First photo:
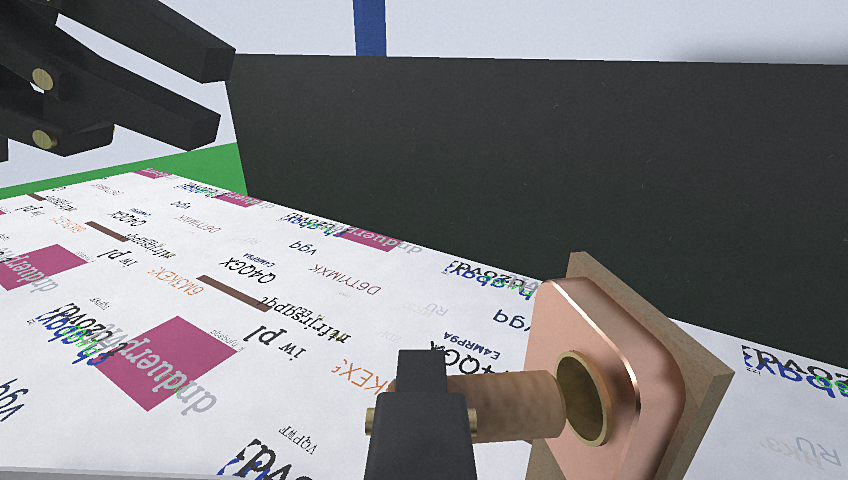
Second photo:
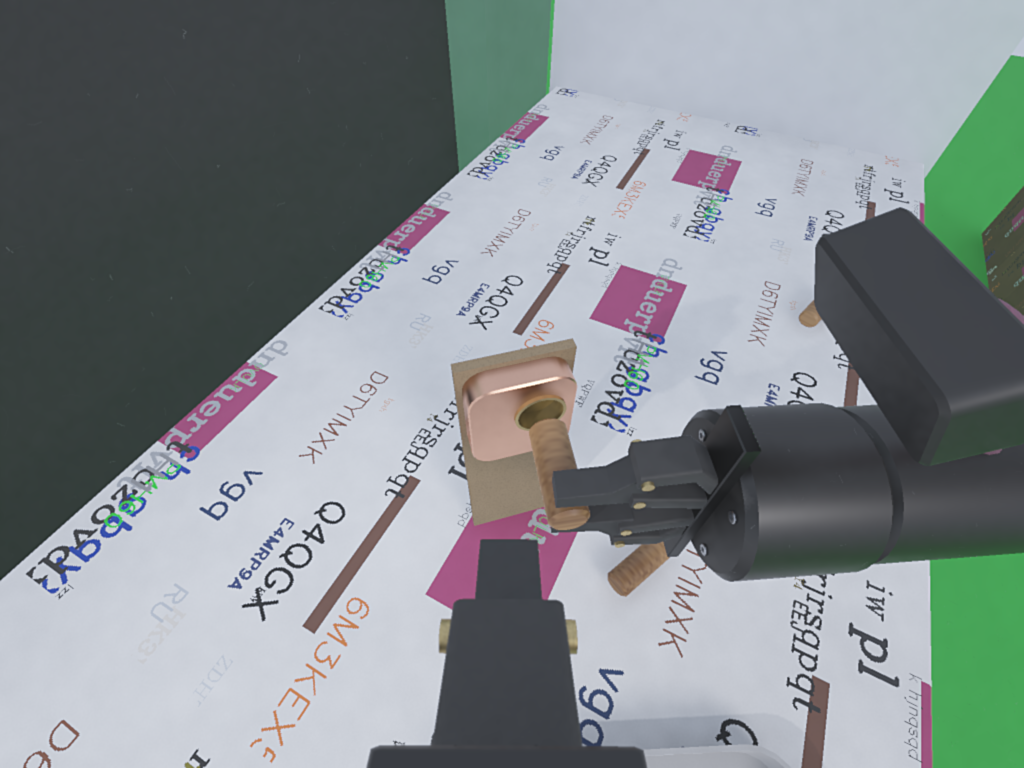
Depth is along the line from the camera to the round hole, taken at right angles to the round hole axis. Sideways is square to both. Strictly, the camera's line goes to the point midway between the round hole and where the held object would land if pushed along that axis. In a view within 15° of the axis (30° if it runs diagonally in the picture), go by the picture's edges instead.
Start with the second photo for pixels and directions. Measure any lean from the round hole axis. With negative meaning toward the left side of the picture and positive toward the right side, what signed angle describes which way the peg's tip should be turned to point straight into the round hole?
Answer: -7°
